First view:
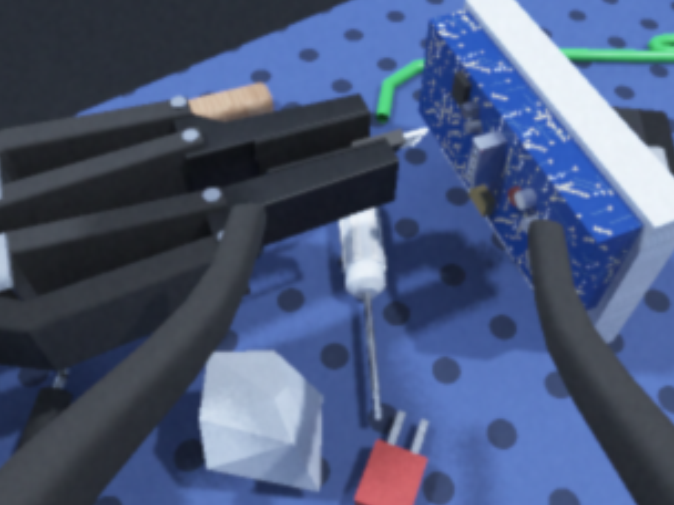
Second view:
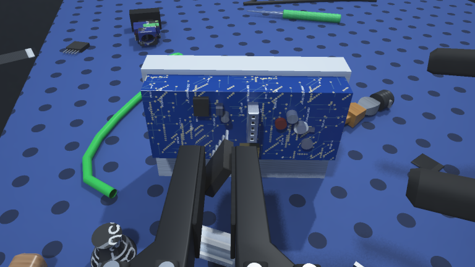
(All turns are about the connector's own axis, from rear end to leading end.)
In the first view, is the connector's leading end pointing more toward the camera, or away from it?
Away
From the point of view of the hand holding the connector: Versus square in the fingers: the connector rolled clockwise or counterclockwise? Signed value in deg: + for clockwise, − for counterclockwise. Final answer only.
27
